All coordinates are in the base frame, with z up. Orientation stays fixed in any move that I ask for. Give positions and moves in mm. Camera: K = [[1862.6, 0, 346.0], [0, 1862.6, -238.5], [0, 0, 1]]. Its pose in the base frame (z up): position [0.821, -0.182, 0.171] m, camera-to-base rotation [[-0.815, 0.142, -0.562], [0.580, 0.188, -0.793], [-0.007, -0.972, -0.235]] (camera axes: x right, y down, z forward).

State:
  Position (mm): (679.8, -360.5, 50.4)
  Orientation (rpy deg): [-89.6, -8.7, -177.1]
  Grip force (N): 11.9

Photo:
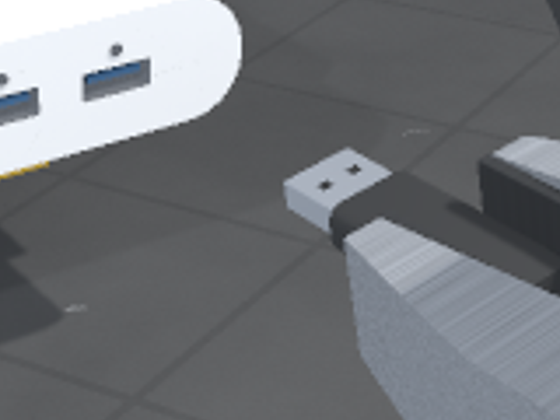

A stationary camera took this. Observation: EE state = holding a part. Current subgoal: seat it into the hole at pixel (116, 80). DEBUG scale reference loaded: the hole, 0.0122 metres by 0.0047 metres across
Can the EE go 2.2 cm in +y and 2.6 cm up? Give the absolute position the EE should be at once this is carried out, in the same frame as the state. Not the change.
(679.8, -338.5, 76.4)
